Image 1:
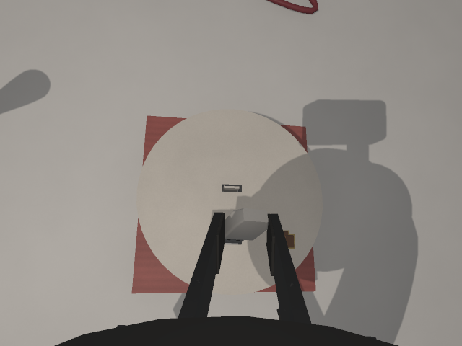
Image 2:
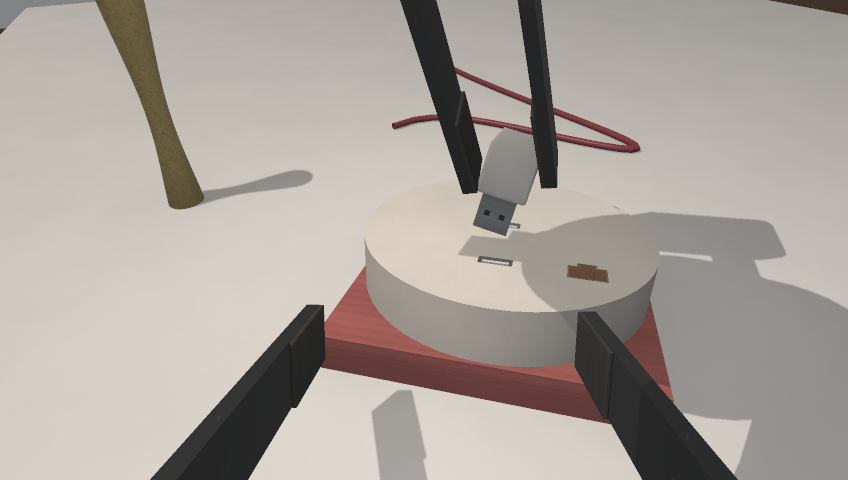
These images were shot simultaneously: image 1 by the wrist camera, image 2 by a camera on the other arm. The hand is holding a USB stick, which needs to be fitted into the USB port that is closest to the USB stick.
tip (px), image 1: (229, 239)
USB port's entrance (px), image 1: (231, 240)
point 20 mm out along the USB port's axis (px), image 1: (237, 238)
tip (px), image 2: (489, 229)
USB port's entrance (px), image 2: (495, 261)
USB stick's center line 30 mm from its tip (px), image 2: (517, 145)
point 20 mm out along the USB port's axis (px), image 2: (499, 209)
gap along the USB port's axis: 12.0 mm
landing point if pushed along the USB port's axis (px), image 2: (487, 259)
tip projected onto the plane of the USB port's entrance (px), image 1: (226, 240)
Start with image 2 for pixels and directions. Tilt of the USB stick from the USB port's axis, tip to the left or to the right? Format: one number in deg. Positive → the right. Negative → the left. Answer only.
-13.5
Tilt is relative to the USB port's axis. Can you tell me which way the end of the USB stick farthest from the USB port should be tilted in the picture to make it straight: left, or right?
Left
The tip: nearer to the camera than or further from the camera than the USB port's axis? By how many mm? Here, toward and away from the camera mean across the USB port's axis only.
further, 0.5 mm
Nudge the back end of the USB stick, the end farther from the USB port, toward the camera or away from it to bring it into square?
Toward the camera
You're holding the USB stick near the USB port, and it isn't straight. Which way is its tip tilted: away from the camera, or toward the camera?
toward
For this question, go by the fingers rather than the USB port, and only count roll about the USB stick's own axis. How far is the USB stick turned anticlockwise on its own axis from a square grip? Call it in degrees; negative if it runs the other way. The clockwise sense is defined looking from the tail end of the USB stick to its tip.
+6.5
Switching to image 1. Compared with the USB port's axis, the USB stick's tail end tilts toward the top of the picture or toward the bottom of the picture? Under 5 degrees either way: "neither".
up
